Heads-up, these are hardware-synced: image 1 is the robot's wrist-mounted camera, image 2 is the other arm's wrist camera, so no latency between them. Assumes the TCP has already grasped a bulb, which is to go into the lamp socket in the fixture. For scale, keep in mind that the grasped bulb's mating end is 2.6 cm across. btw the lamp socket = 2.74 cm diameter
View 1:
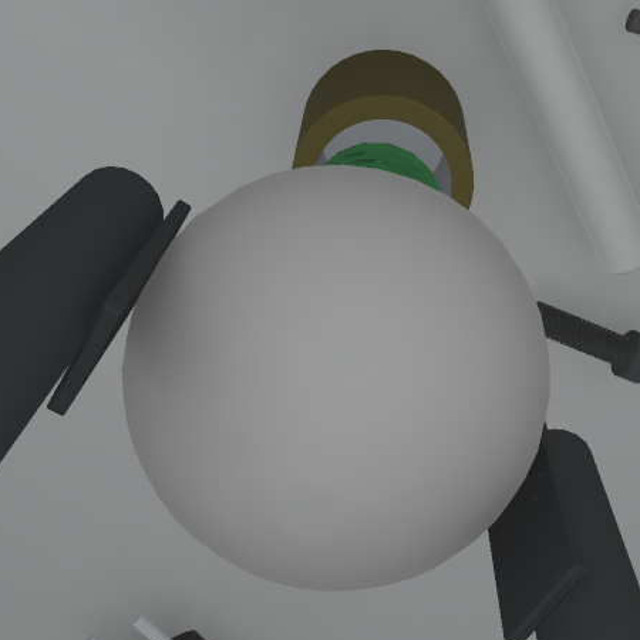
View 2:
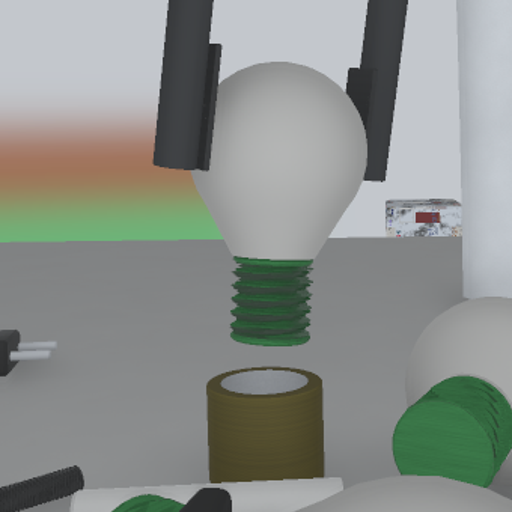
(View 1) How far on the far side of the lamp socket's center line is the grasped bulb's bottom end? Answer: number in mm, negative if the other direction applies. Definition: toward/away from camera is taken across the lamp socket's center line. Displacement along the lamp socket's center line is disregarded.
-1.7
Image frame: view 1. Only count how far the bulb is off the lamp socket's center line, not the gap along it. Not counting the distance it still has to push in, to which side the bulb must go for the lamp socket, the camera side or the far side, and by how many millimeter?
To the far side, 1.7 mm.
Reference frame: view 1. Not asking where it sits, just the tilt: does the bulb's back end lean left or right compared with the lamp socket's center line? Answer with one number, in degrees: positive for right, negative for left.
-4
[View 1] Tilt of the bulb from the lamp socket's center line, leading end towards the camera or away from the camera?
away
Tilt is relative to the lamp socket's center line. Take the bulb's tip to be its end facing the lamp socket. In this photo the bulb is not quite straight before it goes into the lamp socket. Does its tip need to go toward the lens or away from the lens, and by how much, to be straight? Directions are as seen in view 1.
Toward the lens, 2°
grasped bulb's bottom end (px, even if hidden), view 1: (376, 207)
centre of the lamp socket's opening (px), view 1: (382, 186)
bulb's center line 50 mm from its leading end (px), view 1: (346, 344)
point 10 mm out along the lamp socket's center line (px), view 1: (382, 208)
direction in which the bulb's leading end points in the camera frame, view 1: [0.06, -0.54, 0.84]
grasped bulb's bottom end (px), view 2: (269, 339)
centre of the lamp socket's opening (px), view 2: (264, 381)
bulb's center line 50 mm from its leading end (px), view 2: (276, 179)
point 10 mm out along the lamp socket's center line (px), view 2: (263, 349)
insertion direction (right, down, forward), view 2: [0.03, 1.00, 0.05]
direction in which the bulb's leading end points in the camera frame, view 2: [-0.04, 1.00, 0.00]
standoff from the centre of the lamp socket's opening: 13.2 mm
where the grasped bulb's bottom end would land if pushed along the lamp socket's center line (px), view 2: (270, 381)
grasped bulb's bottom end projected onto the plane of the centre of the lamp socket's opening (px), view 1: (377, 178)
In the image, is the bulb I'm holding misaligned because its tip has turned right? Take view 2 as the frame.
No
